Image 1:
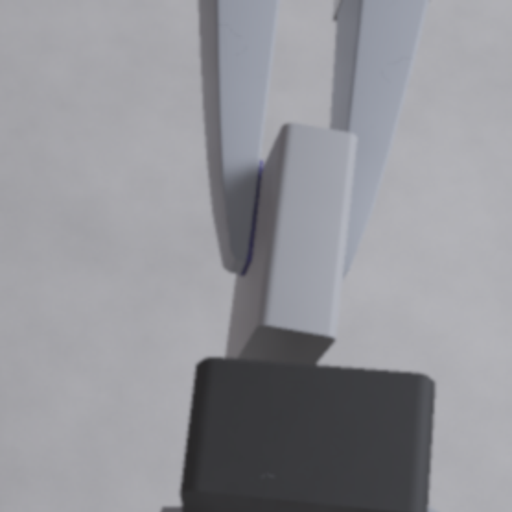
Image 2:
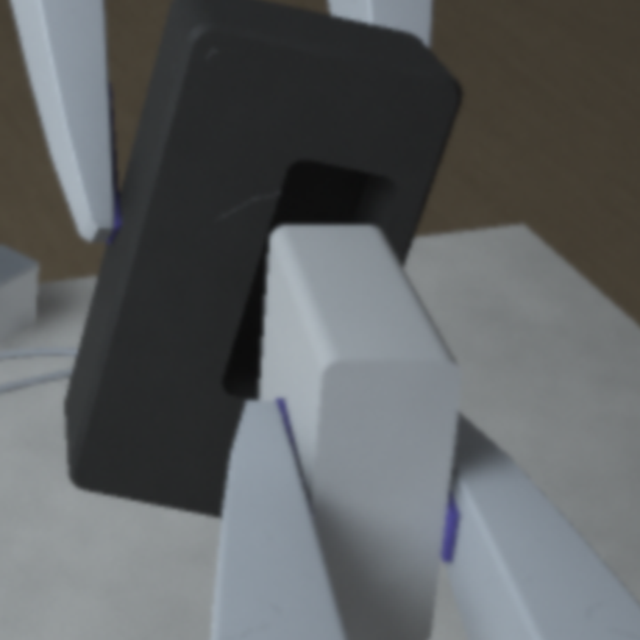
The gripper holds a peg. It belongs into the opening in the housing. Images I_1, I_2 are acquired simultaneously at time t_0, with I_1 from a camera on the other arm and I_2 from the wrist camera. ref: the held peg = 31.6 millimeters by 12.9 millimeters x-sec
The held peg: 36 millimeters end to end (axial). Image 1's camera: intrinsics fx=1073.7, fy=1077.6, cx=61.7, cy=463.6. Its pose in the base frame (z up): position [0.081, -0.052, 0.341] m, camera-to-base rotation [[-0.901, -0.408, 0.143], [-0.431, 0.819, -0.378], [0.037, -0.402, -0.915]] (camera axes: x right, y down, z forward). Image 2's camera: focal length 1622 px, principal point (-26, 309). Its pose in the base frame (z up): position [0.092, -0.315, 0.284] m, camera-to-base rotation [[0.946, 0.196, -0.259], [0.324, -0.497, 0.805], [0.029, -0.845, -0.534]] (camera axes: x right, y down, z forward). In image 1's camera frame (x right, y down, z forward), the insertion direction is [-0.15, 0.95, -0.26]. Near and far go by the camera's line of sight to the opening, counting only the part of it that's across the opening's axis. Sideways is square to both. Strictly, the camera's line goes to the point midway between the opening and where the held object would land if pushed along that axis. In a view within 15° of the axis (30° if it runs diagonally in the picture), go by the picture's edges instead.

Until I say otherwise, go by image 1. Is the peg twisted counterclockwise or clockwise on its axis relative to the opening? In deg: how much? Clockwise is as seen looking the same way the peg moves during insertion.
13° counterclockwise

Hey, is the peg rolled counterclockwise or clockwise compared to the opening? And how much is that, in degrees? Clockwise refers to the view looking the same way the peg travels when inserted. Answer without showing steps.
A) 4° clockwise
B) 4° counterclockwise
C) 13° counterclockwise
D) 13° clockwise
C

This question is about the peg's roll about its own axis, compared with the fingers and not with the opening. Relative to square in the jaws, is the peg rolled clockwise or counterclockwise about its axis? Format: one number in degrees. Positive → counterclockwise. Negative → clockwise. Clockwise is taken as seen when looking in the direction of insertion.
0

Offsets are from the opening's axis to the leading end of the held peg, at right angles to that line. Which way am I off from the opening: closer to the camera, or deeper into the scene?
Deeper into the scene.

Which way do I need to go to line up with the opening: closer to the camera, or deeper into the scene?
Closer to the camera.

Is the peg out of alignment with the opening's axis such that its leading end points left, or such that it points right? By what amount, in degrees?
1° left

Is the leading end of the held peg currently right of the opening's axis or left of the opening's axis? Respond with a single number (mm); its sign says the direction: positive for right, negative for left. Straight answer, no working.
-0.1
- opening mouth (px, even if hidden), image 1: (268, 426)
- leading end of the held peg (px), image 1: (274, 363)
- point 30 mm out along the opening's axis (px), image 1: (285, 263)
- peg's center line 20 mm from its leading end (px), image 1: (286, 258)
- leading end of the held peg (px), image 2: (318, 352)
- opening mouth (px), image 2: (307, 289)
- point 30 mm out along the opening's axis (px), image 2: (353, 400)
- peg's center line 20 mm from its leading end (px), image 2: (348, 431)
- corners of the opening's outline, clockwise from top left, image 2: (291, 155), (402, 179), (321, 414), (217, 393)
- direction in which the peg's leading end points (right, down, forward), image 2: [0.04, -0.39, 0.92]
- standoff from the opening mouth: 12.3 mm
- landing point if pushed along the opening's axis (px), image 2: (301, 310)
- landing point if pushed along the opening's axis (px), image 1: (267, 431)
